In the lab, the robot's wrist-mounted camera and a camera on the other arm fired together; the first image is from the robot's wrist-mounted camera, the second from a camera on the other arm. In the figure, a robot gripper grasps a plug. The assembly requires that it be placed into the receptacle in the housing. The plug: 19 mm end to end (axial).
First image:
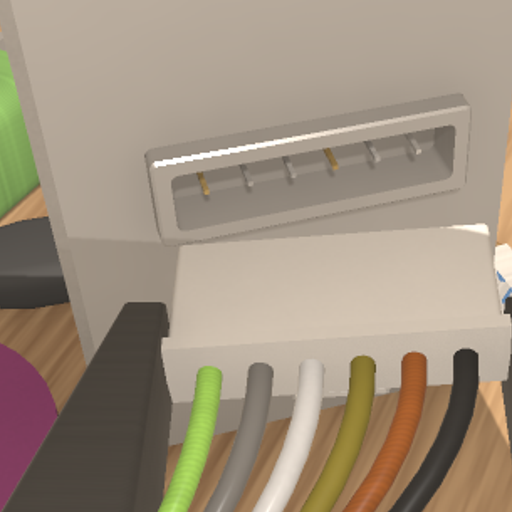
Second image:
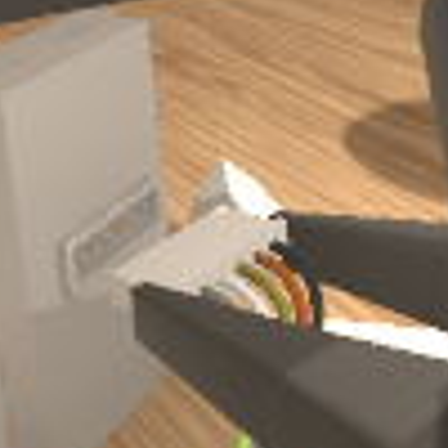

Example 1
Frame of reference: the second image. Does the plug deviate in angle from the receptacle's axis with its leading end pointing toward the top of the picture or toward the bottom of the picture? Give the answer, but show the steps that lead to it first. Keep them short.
Leading end at (169, 253)
10 mm back along its center line: (201, 264)
If it were straight, that would be at (208, 258)
The difference has a component of 6.3 px toward the bottom of the picture
At about 4.42 px/mm, that's 6.3 / 4.42 = 1.4 mm
Its tail end leans asin(1.4 / 10) = 8° that way, so its leading end points toward the top of the picture
Answer: up
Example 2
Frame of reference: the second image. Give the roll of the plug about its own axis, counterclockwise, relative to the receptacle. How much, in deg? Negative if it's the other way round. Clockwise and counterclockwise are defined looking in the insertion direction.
4
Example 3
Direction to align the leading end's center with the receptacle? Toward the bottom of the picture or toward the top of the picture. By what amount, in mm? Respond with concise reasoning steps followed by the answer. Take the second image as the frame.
Leading end at (169, 253), receptacle at (119, 234)
Gap along the axis ≈ 14.5 mm
Pushed straight in, it lands at (116, 246)
Its miss has a component of 11.9 px toward the bottom of the picture
Scale that way ≈ 4.22 px/mm
Offset = 11.9 / 4.22 = 2.8 mm
Answer: up, 2.8 mm
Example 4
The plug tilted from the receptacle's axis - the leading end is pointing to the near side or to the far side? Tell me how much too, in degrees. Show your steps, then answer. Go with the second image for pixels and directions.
If it were straight, the plug would be seen about 63° from end-on
It's seen about 49° from end-on
Its tail end leans 63 - 49 = 14° to the near side, so its leading end points to the far side
Answer: far side, 14°
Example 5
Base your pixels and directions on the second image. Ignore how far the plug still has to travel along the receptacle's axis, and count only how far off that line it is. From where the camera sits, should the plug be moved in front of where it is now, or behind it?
behind
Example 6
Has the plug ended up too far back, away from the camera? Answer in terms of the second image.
No
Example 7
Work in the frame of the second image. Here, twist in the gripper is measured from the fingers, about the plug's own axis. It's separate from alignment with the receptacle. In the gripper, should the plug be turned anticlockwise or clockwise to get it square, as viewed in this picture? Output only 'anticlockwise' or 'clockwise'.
clockwise
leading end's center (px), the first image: (335, 259)
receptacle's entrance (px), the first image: (318, 177)
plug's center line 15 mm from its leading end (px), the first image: (337, 341)
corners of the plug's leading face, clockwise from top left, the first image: (177, 244), (488, 222), (487, 273), (189, 294)
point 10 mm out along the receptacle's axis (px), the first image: (340, 221)
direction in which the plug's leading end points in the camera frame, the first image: [-0.03, -0.75, 0.66]
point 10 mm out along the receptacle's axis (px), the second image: (156, 239)
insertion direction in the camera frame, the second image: [-0.89, -0.05, 0.46]
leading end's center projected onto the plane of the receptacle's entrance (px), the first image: (303, 193)
